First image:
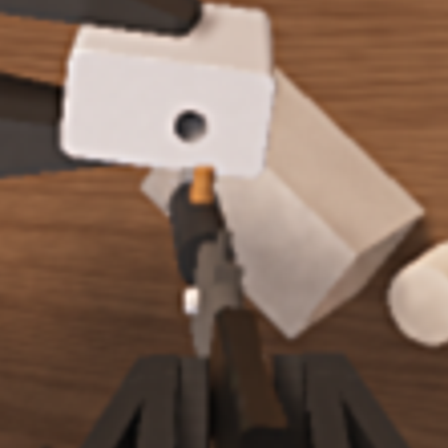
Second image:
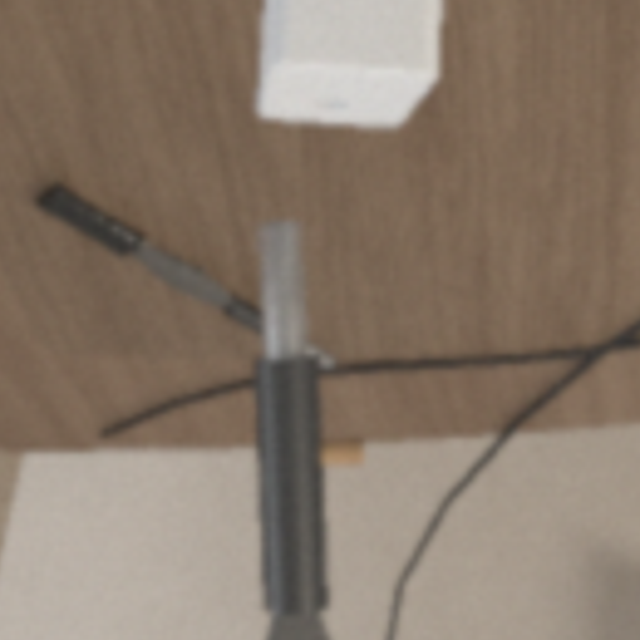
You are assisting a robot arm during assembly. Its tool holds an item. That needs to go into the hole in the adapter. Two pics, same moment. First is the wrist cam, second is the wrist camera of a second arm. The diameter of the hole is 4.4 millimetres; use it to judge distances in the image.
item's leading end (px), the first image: [188, 181]
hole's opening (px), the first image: [190, 127]
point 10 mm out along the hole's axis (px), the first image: [189, 152]
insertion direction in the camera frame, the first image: [-0.01, -0.35, 0.94]
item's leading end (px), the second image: [280, 222]
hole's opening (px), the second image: [325, 104]
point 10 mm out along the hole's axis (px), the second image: [318, 214]
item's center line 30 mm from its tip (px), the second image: [294, 552]
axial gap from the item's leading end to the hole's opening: 11.0 mm
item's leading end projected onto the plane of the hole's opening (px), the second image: [287, 102]
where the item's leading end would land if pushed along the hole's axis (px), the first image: [190, 152]

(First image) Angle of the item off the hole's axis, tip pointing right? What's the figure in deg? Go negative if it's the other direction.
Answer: -4

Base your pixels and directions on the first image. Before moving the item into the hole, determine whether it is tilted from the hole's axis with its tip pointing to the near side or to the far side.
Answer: far side

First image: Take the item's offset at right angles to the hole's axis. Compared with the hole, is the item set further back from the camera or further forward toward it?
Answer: Further back

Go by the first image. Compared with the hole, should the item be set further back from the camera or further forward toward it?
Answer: Further forward

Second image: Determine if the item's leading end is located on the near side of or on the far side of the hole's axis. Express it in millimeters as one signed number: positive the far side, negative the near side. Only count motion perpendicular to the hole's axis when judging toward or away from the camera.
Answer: +0.2
